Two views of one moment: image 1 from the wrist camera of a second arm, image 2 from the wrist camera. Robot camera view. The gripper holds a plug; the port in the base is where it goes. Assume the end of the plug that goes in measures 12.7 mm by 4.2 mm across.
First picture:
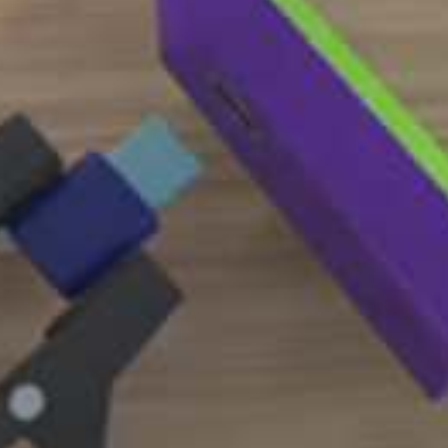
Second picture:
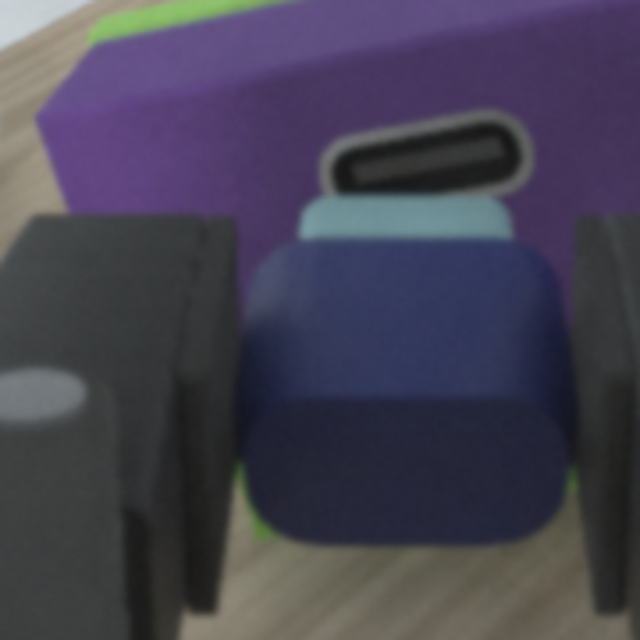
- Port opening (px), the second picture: (425, 165)
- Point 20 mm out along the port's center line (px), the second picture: (374, 297)
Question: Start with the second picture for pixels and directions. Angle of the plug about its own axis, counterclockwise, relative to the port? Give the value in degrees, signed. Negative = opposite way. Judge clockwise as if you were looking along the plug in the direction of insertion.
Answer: -15
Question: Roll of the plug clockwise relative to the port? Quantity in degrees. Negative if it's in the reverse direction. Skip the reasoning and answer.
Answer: 15
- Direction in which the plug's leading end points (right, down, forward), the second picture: [0.00, -0.40, 0.91]
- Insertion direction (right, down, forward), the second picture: [0.16, -0.43, 0.89]
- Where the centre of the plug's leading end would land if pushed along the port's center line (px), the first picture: (237, 107)
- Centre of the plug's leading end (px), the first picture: (177, 144)
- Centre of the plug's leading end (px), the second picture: (405, 227)
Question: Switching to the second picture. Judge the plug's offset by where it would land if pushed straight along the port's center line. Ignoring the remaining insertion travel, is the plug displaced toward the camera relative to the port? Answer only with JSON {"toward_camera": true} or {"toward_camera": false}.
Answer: {"toward_camera": true}
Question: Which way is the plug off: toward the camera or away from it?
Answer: Toward the camera, 1.4 mm.
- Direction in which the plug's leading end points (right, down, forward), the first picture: [0.71, -0.59, 0.37]
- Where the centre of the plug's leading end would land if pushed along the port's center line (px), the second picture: (436, 148)
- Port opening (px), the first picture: (233, 105)
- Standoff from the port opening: 12.7 mm
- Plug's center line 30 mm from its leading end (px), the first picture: (41, 260)
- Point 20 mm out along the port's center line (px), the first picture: (138, 164)
